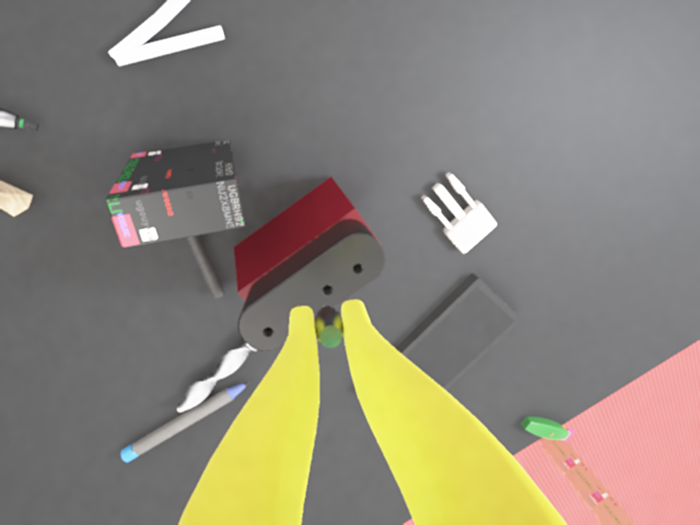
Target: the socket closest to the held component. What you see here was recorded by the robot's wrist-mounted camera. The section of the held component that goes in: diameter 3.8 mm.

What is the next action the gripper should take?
Swing the held component's back end 7 degrees farther from the camera, pivoting on its tip. Move the held component 2 mm right and 2 mm farther from the camera. Then push it straight in.
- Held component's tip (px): (326, 310)
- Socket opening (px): (327, 290)
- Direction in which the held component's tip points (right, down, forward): [-0.08, -0.12, 0.99]
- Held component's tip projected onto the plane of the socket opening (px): (323, 286)
